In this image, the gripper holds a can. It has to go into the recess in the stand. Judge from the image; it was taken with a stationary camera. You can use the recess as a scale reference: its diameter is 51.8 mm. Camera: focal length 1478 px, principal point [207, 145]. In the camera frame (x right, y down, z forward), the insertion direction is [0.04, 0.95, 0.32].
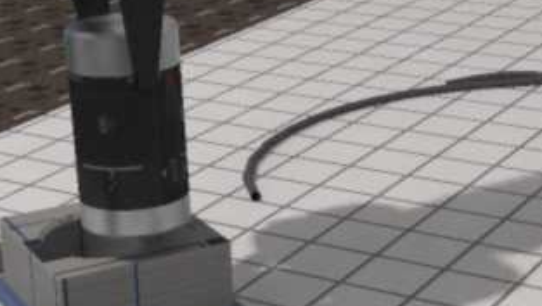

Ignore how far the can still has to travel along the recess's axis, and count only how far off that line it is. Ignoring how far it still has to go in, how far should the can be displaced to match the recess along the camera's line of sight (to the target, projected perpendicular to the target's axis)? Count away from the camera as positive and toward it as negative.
+15 mm

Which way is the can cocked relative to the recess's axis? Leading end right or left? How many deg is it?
right, 1°

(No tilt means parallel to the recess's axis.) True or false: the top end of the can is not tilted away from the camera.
False

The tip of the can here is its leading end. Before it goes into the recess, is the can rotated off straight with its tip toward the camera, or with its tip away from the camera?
It's rotated with its tip toward the camera.

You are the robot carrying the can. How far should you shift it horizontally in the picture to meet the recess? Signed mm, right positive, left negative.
-15 mm

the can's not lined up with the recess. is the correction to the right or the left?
to the left
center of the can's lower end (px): [136, 222]
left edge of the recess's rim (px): [42, 237]
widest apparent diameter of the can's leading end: 100 px
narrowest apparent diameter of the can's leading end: 32 px
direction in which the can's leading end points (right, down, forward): [0.06, 0.96, 0.27]
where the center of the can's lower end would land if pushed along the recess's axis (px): [138, 243]
